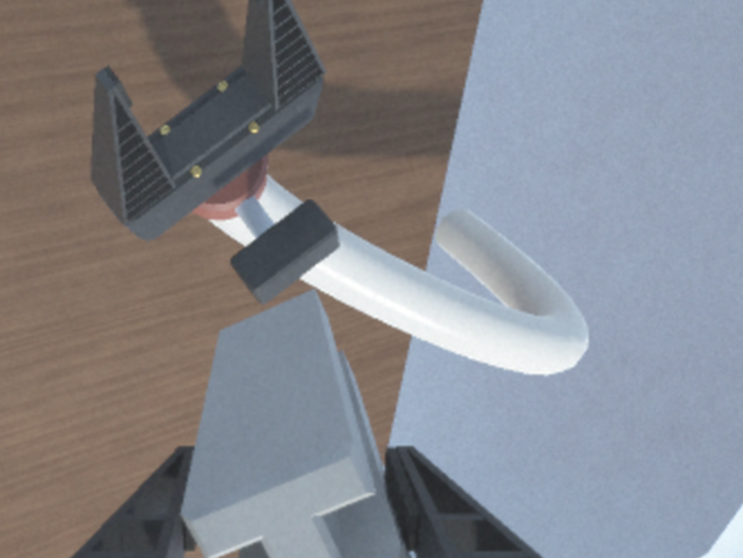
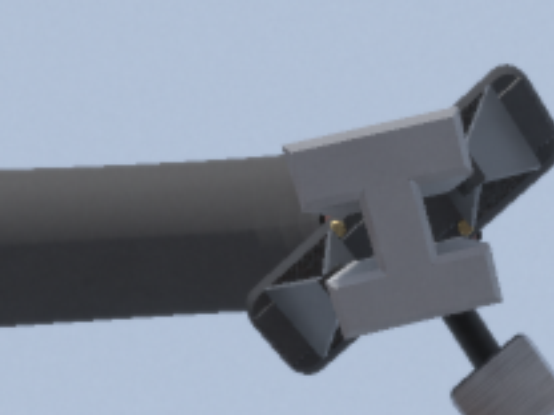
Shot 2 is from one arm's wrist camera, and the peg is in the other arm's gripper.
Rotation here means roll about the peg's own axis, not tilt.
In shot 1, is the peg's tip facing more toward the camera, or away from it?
Away

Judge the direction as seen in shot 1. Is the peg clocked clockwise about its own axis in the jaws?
No

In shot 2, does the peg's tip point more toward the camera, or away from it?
Toward
